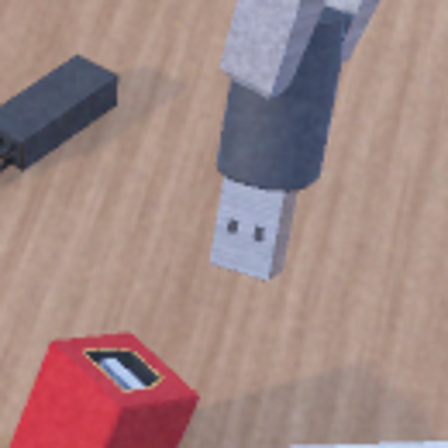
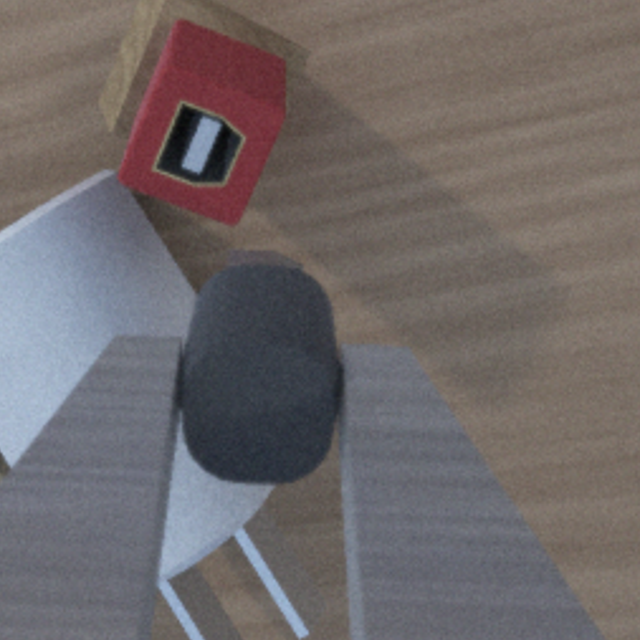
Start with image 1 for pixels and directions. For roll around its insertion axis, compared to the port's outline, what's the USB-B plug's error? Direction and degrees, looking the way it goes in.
Counterclockwise 20°
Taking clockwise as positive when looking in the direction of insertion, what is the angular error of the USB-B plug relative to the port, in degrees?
-20°
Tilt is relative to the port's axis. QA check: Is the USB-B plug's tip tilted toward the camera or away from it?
The tip is tilted 4° toward the camera.
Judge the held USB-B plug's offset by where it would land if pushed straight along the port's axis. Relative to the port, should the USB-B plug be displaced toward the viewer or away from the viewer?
Toward the viewer
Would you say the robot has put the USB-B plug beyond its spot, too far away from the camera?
Yes
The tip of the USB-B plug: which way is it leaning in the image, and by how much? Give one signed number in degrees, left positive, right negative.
-13°
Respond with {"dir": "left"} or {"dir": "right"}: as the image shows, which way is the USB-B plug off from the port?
{"dir": "right"}
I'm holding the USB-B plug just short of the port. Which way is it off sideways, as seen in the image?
Right.
